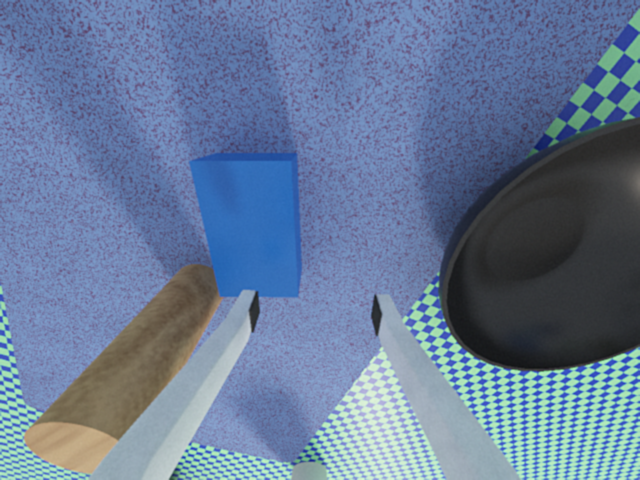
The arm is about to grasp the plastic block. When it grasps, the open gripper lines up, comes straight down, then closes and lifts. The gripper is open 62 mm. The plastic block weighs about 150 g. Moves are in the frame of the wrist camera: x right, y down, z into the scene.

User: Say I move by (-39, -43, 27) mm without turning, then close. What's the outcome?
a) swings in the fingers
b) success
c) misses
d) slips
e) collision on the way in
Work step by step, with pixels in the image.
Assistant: Open fingertips: (209, 225) and (303, 228)
Their height above the table: 19 mm
Way in: clear.
The fingers overlap it by 16 mm from their tips.
Width at the pads: 53 mm
Once gripped, the pads press on it head-on.
Weight: about 150 g
Center of mass: (257, 226), 1 mm horizontally from the middle of where it's gripped
The pads can hold that.
Answer: b
